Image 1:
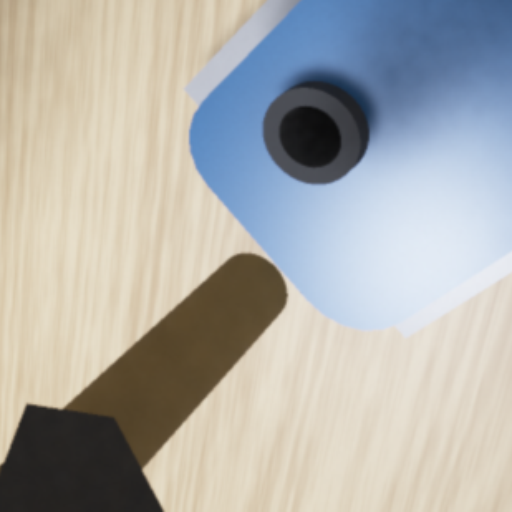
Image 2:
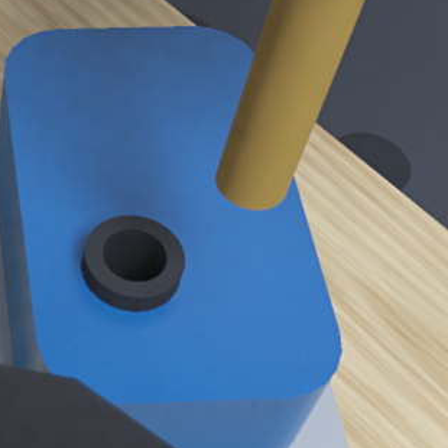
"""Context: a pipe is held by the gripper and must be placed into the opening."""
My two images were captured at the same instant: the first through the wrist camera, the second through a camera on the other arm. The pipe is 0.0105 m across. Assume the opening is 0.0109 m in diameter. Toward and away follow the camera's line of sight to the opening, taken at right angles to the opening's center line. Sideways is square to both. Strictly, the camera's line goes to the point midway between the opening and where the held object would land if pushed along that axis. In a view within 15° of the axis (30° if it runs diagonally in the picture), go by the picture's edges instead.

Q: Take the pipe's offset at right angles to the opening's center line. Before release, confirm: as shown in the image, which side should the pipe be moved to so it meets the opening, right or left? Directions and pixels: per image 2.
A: Left

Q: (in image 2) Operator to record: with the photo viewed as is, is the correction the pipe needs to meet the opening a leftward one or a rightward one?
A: Leftward

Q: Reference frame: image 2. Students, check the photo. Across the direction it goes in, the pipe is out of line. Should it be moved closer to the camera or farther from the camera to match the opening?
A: Farther

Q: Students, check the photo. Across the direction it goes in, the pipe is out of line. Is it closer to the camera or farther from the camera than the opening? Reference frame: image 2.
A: Closer

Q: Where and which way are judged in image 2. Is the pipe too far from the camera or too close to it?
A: Too close to the camera, by 2.1 mm.

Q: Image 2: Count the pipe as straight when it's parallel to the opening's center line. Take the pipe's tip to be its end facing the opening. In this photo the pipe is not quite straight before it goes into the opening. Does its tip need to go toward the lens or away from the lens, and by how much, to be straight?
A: Away from the lens, 2°

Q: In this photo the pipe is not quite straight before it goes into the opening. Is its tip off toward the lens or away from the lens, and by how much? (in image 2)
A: Toward the lens, 2°
